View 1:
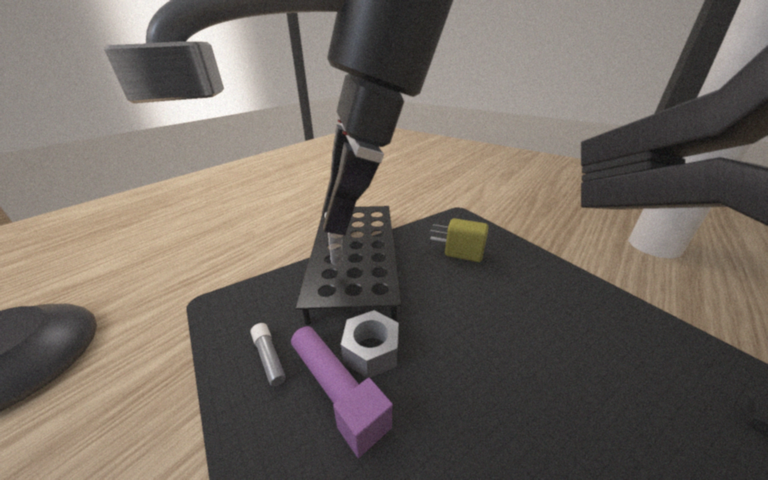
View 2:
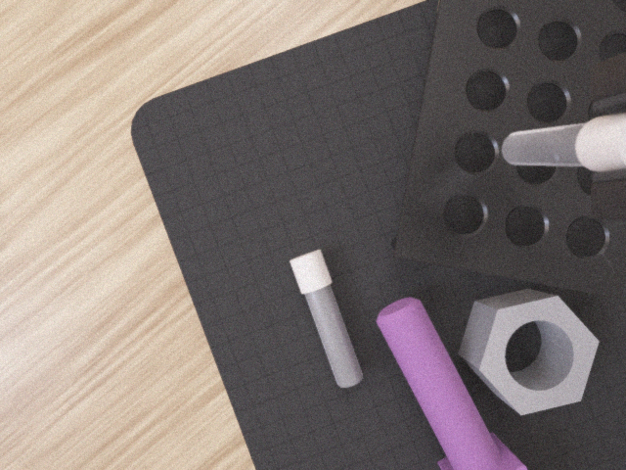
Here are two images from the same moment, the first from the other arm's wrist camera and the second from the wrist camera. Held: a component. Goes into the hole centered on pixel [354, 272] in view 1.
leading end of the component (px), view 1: (337, 261)
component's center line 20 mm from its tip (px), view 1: (335, 245)
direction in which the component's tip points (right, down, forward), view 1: [-0.04, 0.74, 0.67]
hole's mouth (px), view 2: (538, 164)
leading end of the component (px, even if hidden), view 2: (516, 148)
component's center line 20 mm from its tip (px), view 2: (553, 146)
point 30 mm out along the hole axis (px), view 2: (598, 146)
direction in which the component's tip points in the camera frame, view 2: [-0.04, -0.17, 0.98]
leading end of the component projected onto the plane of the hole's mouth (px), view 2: (498, 155)
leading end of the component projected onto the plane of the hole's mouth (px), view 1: (338, 273)

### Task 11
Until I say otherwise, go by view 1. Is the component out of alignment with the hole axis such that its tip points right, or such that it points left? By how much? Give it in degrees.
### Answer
1 degree left

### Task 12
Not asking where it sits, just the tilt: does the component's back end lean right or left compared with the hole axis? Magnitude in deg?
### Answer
1 degree right

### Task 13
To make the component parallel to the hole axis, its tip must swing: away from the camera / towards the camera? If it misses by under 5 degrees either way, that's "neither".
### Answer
towards

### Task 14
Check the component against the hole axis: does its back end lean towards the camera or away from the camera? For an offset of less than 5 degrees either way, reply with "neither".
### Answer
towards

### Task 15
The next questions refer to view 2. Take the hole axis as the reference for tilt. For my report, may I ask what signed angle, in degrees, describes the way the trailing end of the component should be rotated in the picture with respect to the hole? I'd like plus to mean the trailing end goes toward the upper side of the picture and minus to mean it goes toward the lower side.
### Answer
+10°

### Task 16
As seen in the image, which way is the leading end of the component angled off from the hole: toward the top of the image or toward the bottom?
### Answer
top
